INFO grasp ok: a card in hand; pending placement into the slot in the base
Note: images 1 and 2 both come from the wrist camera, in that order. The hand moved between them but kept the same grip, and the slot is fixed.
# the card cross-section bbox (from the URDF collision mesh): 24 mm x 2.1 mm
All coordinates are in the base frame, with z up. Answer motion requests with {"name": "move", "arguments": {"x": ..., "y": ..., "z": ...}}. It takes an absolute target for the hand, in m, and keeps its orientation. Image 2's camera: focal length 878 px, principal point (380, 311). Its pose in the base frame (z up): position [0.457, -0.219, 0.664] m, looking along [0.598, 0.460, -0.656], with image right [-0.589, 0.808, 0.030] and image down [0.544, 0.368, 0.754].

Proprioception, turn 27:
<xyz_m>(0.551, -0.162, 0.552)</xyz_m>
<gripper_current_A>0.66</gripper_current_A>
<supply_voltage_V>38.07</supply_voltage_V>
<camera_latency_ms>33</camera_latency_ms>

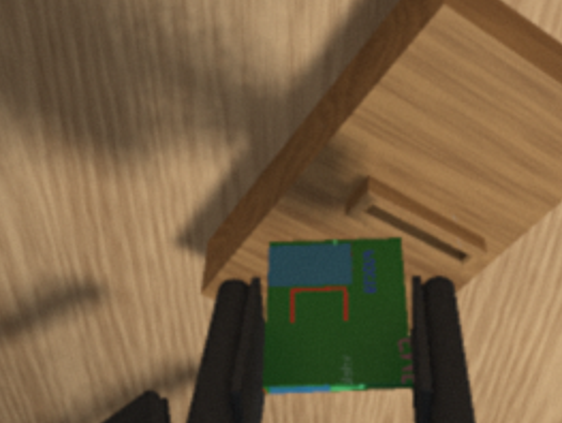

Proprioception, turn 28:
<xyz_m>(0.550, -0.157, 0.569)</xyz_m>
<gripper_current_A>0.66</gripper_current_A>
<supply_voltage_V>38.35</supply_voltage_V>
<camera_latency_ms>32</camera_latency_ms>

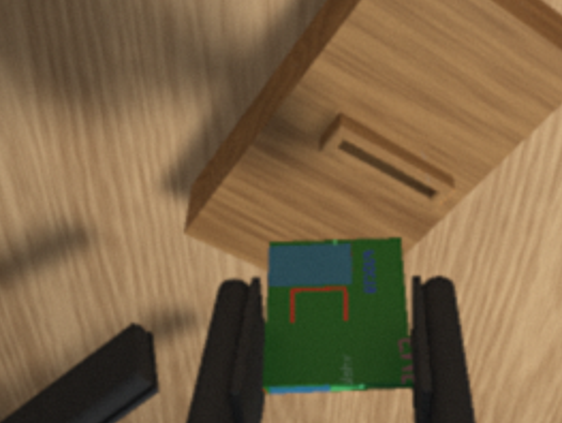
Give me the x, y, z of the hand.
(0.550, -0.157, 0.569)

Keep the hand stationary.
{"name": "move", "arguments": {"x": 0.550, "y": -0.157, "z": 0.569}}

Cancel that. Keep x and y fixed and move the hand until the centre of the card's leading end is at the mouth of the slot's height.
{"name": "move", "arguments": {"x": 0.550, "y": -0.157, "z": 0.541}}

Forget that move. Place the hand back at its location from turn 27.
{"name": "move", "arguments": {"x": 0.551, "y": -0.162, "z": 0.552}}
